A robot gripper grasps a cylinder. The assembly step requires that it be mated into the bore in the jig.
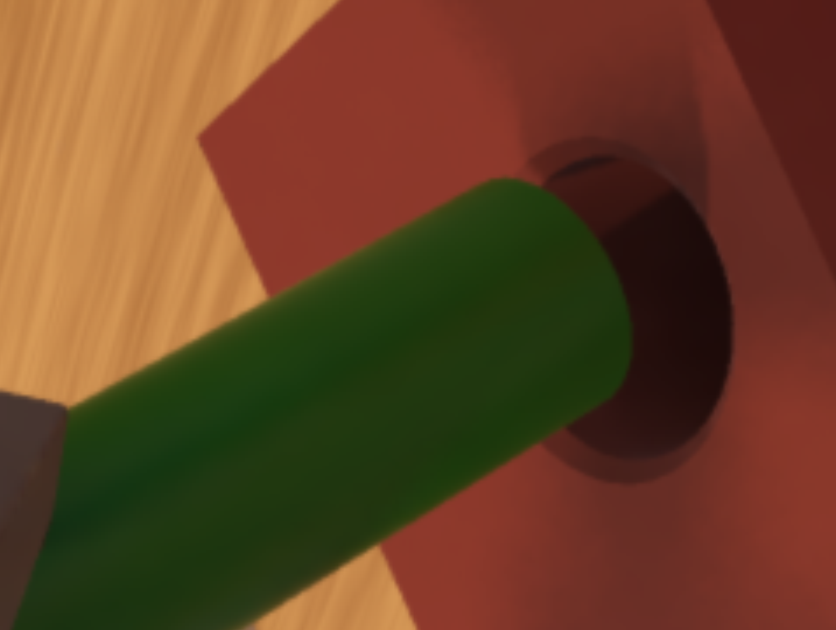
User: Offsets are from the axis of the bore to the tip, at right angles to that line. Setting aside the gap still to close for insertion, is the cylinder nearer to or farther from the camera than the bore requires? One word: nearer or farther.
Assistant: nearer

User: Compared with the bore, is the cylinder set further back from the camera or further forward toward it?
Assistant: Further forward

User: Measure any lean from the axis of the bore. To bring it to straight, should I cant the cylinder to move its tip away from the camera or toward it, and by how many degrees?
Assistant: Tip away from the camera, 7°

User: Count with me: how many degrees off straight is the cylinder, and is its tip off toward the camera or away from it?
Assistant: 7 degrees, toward the camera.

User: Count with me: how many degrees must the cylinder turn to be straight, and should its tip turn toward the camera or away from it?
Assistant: 7 degrees, away from the camera.

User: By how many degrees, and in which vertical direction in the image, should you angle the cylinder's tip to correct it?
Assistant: 14° down

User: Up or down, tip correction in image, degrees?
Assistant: Down 14°

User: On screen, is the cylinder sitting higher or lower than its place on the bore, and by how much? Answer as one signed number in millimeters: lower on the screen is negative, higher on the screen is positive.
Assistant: +2 mm
